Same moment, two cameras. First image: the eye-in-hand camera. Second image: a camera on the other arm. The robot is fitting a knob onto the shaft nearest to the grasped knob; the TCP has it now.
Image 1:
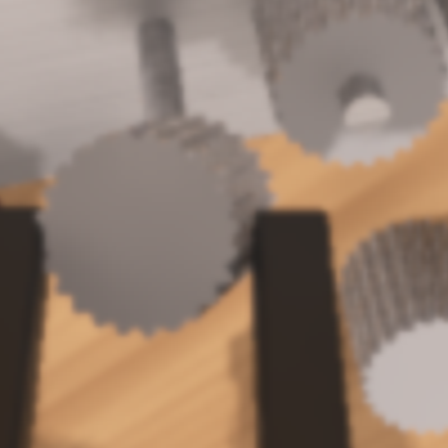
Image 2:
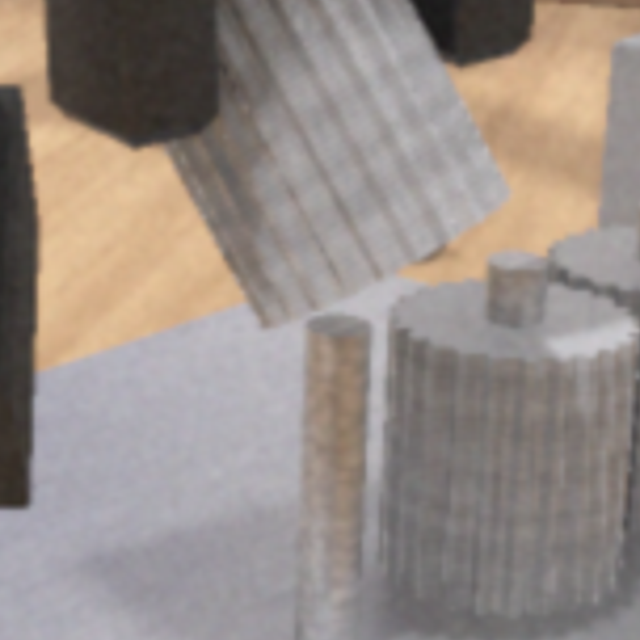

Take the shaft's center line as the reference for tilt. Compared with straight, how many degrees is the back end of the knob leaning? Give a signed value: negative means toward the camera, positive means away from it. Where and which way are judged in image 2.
+11°
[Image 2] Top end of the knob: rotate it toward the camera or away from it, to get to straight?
Toward
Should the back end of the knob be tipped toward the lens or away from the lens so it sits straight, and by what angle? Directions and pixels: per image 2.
Toward the lens, 11°
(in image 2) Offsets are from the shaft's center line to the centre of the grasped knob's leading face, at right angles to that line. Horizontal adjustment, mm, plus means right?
-3.3 mm
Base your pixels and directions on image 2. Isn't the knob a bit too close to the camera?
Yes
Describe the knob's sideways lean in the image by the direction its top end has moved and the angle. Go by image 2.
Left, 31°
